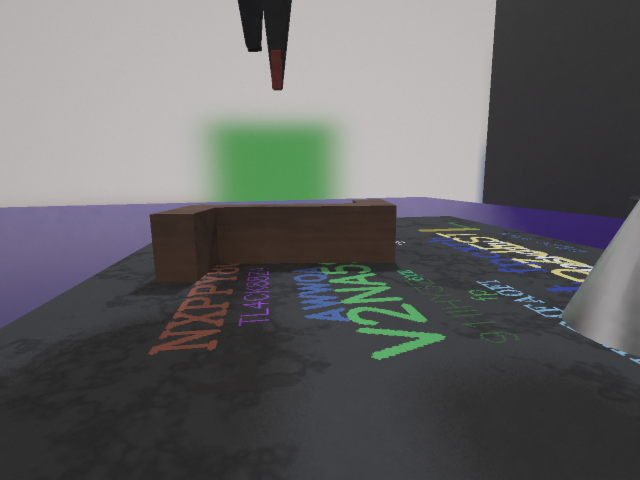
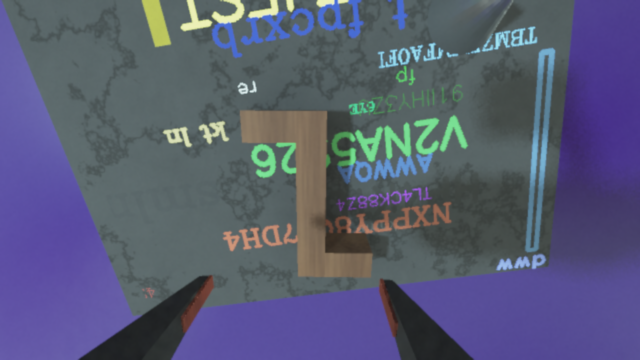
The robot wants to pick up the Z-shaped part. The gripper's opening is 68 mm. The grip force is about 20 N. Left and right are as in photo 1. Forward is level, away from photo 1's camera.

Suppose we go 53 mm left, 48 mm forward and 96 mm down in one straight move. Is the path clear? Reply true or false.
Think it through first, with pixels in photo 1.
Path of the gripper's tip: (268, 73) to (207, 237)
Height above the table: 100 mm to 4 mm
After 87 mm, a finger hits the Z-shaped part at (207, 205).
Answer: false
